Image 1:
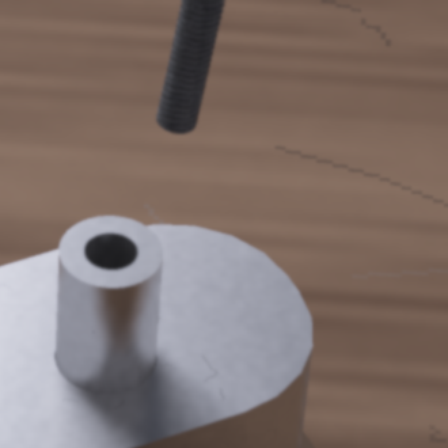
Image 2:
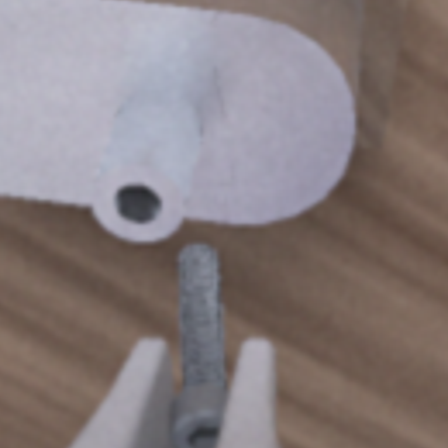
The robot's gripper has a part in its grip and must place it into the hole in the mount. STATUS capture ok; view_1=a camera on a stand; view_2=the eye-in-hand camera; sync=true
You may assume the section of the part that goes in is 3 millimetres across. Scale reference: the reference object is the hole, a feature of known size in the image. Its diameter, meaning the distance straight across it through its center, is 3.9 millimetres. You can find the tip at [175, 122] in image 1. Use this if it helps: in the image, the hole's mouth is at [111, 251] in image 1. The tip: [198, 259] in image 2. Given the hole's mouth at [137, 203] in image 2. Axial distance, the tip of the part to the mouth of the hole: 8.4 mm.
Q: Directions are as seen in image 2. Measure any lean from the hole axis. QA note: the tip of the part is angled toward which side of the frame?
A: Left

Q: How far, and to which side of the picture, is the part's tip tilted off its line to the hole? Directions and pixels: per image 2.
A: 9° to the left

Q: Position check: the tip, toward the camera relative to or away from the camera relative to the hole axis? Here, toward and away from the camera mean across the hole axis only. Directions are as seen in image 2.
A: toward

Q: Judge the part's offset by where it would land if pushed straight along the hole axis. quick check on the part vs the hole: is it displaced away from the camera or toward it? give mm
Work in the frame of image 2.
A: toward the camera, 2.9 mm
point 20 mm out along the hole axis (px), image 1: [122, 34]
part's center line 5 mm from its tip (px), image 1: [188, 65]
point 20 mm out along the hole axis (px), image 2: [91, 380]
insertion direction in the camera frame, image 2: [-0.01, -0.60, 0.80]
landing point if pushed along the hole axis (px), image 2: [212, 190]
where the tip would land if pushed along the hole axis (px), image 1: [169, 210]

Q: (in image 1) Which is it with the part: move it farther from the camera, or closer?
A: Move it closer to the camera, 4.6 mm.

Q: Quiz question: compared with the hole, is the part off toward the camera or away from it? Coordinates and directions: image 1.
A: Away from it
